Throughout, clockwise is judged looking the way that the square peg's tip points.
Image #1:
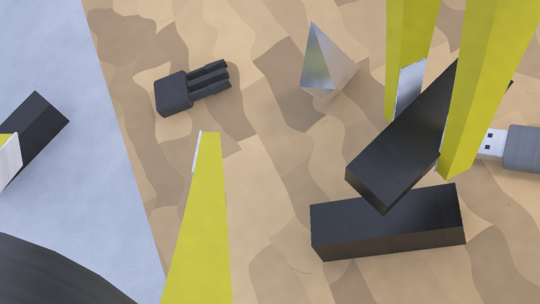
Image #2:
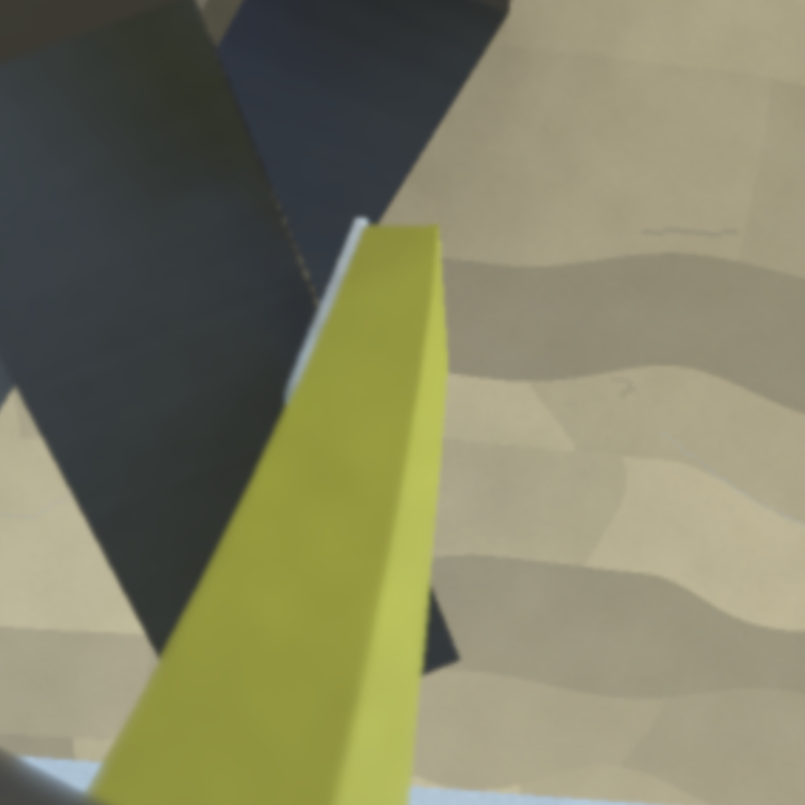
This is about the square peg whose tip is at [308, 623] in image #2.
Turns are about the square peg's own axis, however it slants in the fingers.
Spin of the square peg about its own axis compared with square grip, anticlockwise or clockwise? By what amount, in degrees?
Anticlockwise, 21°
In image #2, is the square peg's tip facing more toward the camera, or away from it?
Away
